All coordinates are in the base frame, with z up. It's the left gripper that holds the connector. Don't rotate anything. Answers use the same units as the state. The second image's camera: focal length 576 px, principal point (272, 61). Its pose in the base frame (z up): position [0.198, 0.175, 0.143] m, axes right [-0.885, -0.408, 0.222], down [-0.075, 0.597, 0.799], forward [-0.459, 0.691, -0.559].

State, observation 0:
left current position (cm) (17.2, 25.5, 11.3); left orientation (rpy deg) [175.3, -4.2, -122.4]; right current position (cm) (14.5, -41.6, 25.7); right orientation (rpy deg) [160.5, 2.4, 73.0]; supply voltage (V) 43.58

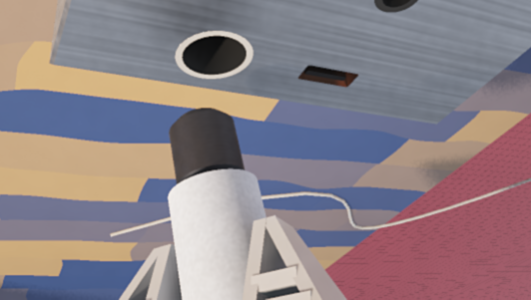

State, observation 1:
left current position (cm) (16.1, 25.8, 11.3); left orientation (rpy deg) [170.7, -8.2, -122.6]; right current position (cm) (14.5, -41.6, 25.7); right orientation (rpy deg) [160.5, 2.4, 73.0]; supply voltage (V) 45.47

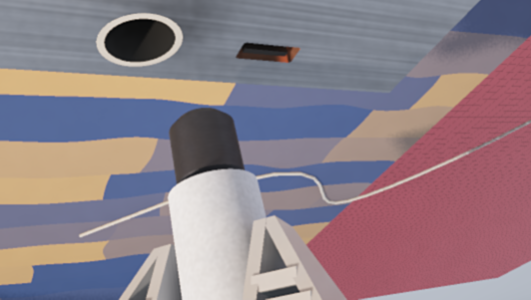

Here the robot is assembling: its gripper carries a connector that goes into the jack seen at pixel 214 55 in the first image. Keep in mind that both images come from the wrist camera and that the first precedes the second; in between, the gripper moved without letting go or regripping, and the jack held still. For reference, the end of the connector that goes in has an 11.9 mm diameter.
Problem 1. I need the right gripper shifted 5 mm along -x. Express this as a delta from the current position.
(-0.5, 0.0, 0.0)

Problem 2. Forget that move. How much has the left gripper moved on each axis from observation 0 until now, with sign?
(-1.1, 0.3, 0.0)
